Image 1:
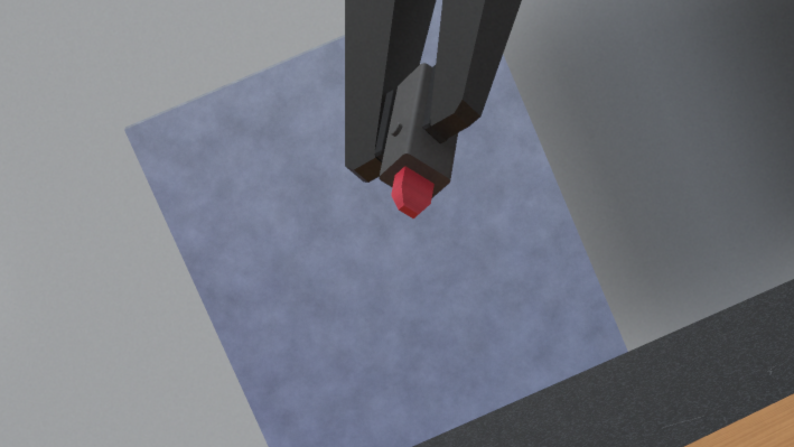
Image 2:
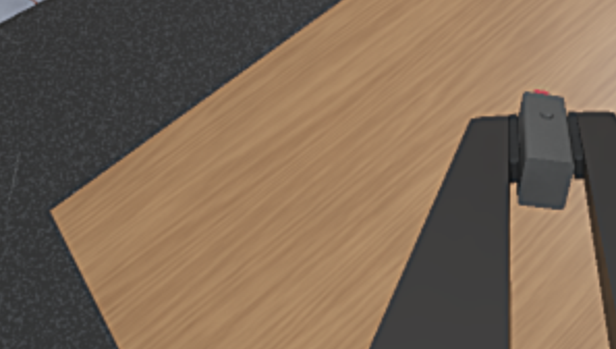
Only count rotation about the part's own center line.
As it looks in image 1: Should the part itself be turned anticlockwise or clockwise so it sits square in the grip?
clockwise
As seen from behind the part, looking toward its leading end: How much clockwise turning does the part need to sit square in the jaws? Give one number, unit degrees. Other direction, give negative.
-12
